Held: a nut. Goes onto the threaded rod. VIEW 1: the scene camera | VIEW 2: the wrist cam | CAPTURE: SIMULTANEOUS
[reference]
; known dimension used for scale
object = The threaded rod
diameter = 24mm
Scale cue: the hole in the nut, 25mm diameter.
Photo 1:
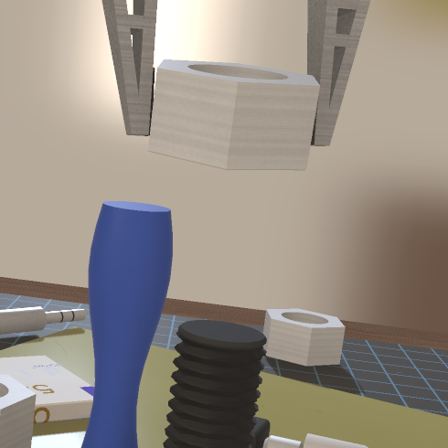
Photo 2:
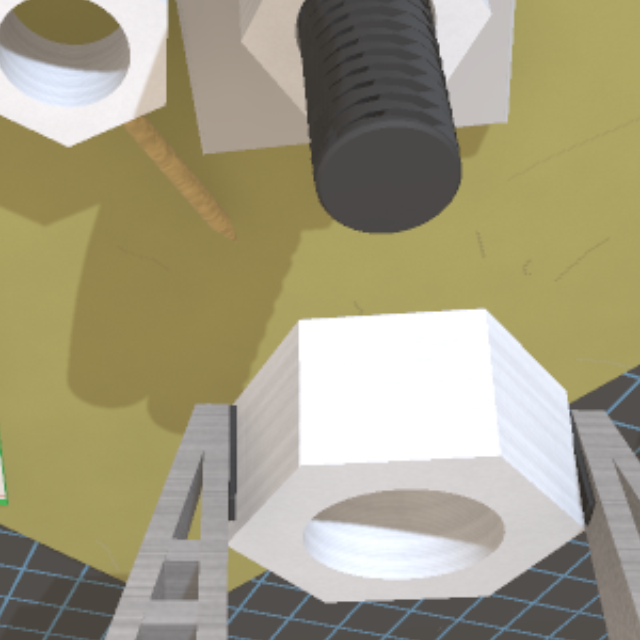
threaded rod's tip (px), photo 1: (222, 330)
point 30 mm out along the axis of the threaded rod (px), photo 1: (237, 217)
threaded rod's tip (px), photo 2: (389, 182)
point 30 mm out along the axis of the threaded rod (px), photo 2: (410, 322)
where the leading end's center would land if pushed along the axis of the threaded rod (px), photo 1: (204, 327)

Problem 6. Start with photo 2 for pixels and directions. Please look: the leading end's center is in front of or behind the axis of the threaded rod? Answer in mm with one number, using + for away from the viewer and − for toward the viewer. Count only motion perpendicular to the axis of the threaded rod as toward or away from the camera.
-3.2

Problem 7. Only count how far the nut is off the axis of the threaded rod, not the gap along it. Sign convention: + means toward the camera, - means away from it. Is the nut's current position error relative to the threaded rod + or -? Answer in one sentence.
The error is +.

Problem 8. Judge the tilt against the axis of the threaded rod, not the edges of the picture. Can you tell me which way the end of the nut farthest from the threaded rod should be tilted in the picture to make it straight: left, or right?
Right
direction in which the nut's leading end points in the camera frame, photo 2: [0.01, -0.85, 0.53]
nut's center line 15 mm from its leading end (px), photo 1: (234, 93)
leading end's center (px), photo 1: (226, 152)

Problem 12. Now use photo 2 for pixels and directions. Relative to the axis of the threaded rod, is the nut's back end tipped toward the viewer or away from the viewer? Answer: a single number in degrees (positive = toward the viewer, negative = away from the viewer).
-7
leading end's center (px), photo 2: (395, 398)

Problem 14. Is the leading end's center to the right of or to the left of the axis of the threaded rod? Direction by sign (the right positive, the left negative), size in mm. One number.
-3.5
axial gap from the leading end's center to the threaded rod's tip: 45.9 mm
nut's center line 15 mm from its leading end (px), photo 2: (401, 498)
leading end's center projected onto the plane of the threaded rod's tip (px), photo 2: (364, 170)

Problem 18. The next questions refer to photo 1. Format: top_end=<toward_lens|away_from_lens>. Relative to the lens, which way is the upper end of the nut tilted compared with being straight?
top_end=toward_lens
